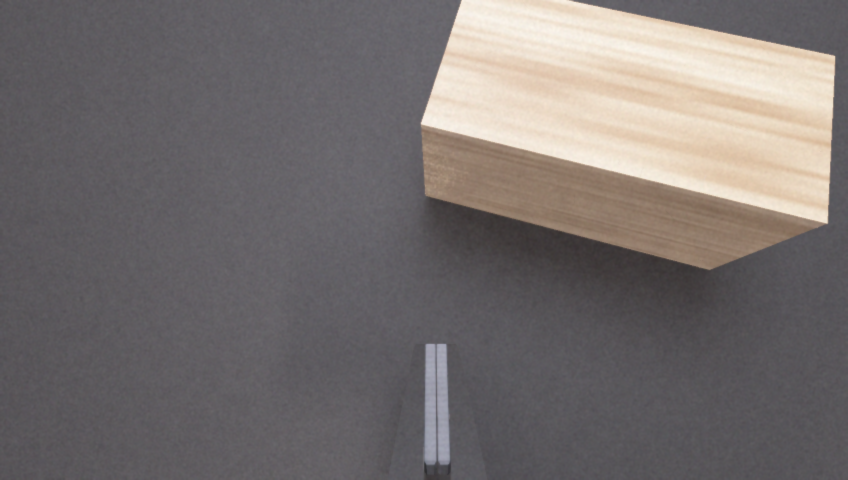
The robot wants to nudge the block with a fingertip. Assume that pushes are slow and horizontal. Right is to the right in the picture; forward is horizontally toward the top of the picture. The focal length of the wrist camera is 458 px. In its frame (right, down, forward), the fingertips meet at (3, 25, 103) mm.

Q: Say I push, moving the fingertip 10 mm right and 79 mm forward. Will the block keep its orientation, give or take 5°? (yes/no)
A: no

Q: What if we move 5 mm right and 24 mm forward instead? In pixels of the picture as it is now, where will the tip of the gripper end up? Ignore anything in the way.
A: (454, 247)

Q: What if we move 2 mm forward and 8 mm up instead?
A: (435, 337)
